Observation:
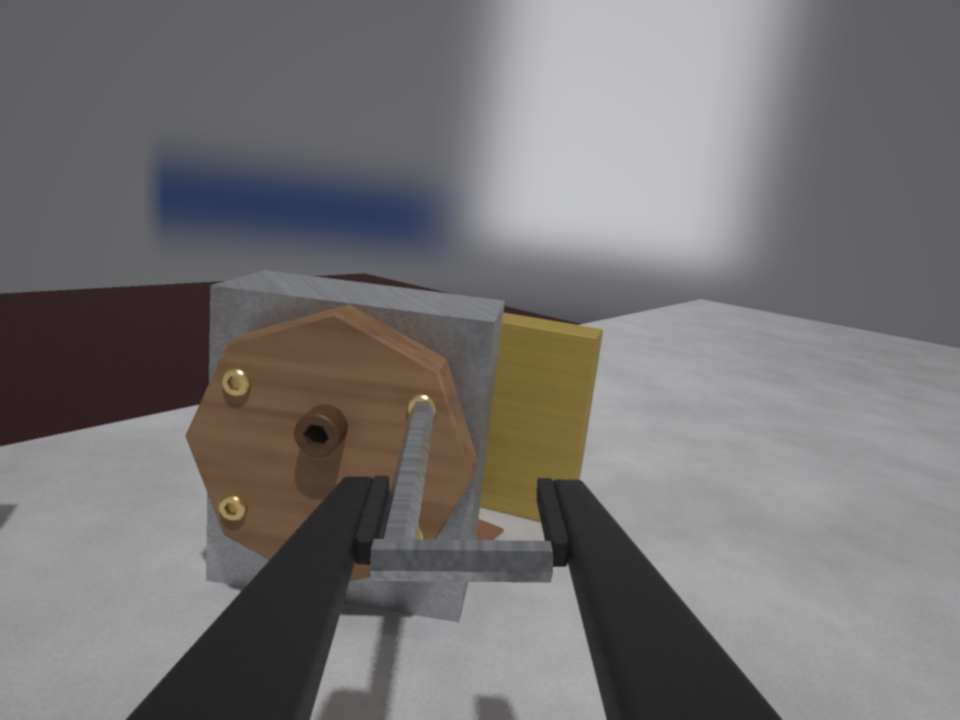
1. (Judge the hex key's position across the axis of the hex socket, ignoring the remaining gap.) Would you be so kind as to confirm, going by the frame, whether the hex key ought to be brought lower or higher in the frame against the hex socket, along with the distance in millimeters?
Lower, 7.0 mm

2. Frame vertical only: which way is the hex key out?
Toward the top

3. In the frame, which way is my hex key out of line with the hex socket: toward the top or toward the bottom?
top

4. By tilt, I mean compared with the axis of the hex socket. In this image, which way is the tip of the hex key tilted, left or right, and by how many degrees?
Left, 7 degrees

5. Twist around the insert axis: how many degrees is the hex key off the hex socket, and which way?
5°, counterclockwise

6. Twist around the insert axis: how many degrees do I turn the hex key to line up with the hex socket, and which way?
5°, clockwise

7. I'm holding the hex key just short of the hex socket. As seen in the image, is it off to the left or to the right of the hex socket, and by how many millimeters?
To the right, 23.6 mm

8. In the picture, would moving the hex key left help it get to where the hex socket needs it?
Yes

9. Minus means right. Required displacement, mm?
23.6 mm
